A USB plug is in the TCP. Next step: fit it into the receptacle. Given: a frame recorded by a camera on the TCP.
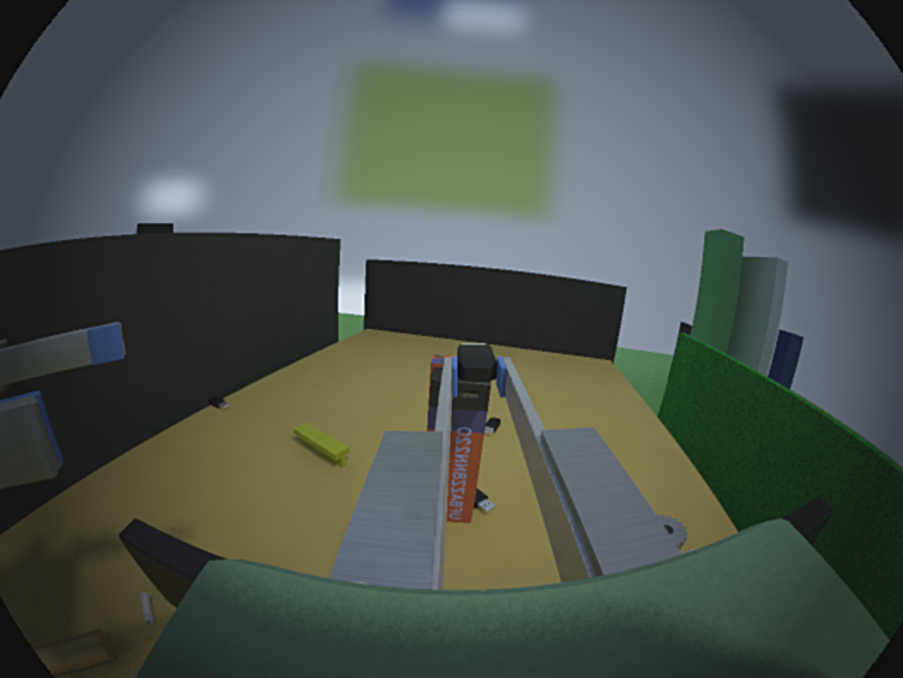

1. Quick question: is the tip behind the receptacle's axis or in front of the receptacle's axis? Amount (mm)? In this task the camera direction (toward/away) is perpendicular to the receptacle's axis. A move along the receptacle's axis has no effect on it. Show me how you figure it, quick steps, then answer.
Tip at (473, 346), receptacle at (471, 394)
Gap along the axis ≈ 21.4 mm
Pushed straight in, it lands at (472, 337)
Its miss has a component of 56.8 px toward the viewer
Scale that way ≈ 1.57 px/mm
Offset = 56.8 / 1.57 = 36.2 mm
=> in front, 36.2 mm
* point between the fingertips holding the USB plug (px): (476, 370)
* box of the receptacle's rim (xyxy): [460, 389, 481, 398]
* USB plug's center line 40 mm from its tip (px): (477, 373)
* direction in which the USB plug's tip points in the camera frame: [0.00, -0.27, 0.96]
